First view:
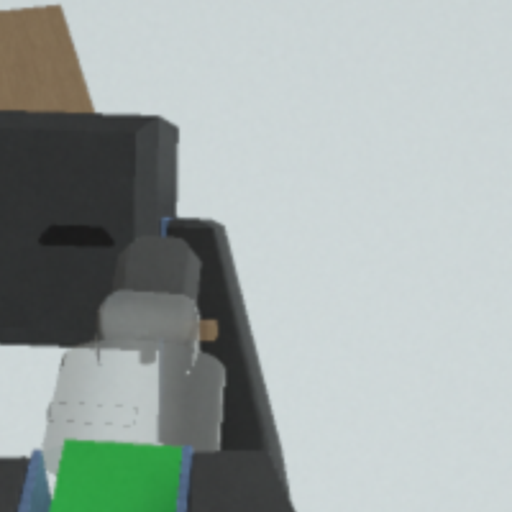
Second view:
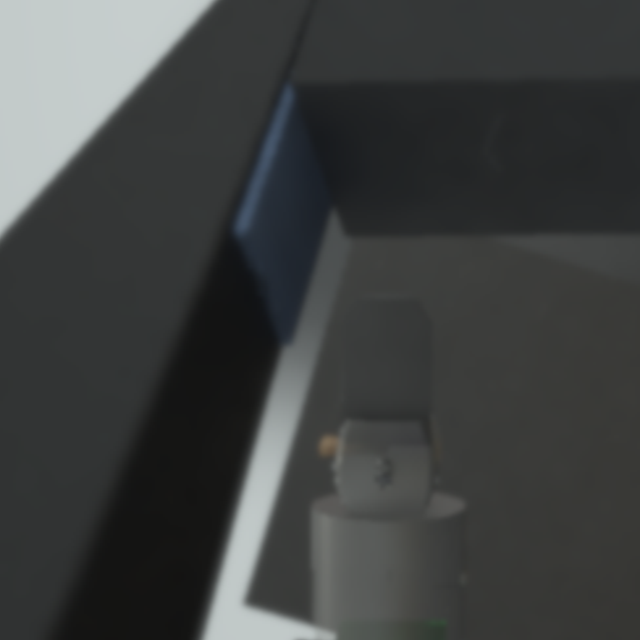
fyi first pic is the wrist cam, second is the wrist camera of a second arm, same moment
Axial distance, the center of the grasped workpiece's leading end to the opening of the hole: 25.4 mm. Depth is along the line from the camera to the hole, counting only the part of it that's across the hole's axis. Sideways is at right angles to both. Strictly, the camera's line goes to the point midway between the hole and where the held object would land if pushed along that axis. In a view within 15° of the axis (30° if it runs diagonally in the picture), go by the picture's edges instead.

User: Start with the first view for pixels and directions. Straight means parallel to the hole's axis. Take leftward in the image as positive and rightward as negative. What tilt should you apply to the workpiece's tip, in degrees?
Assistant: -3°
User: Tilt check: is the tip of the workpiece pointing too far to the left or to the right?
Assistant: left
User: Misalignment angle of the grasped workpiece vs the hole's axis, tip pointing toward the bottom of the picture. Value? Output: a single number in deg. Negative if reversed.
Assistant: -31
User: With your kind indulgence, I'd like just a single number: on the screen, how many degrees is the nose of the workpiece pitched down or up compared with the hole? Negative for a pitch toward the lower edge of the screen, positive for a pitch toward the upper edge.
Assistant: +31°
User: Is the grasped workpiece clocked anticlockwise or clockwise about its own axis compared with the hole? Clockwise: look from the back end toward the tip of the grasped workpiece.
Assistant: clockwise
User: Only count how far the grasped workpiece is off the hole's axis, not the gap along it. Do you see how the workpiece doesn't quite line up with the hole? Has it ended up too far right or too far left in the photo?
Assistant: It's ended up too far right.
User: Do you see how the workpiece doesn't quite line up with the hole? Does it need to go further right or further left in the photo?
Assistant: It needs to go further left.
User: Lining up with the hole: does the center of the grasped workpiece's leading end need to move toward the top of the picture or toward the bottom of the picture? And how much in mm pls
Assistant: 0.8 mm up
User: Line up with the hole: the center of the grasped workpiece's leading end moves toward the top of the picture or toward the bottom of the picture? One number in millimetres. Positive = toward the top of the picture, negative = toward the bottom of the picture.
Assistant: 0.8
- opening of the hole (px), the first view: (76,235)
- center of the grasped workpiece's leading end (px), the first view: (161,241)
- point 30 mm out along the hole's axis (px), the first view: (14,232)
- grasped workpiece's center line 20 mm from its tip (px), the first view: (145,347)
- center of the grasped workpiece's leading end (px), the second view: (387,296)
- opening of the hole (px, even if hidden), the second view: (499,118)
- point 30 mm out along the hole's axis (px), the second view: (544,319)
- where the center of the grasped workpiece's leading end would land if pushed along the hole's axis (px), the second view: (326,122)
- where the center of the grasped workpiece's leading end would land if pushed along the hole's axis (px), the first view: (193,242)
